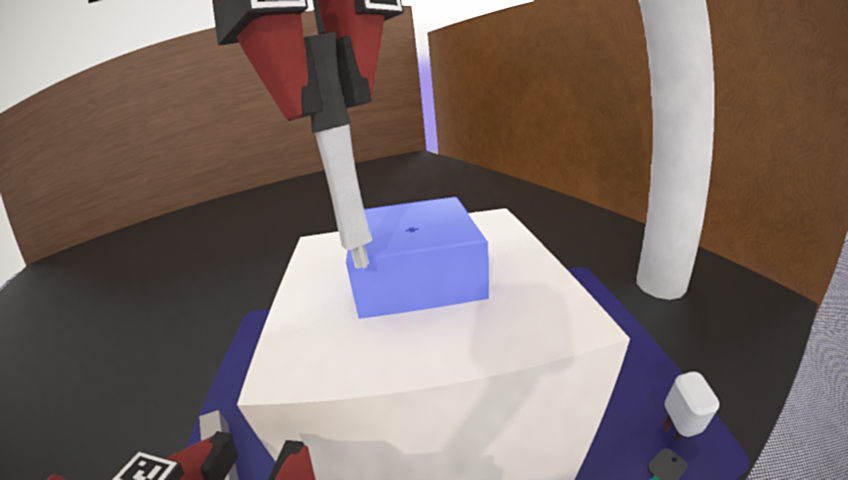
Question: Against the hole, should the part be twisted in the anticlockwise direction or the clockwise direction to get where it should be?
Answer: clockwise
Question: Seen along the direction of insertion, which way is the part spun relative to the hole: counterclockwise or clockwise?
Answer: It's spun counterclockwise.
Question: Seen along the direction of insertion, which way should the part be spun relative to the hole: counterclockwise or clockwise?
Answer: It should be spun clockwise.
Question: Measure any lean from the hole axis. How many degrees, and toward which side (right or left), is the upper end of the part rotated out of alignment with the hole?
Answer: 2° to the left
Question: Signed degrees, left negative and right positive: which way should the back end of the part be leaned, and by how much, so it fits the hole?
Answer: +2°
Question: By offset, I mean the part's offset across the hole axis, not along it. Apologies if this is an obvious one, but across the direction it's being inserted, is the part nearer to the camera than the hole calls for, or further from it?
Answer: nearer
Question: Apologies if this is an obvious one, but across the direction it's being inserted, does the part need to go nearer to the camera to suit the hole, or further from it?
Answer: further
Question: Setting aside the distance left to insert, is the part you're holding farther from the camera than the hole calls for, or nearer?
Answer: Nearer
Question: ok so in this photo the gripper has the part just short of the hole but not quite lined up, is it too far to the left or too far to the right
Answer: too far to the left
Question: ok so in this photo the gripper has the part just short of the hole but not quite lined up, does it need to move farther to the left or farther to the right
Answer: farther to the right
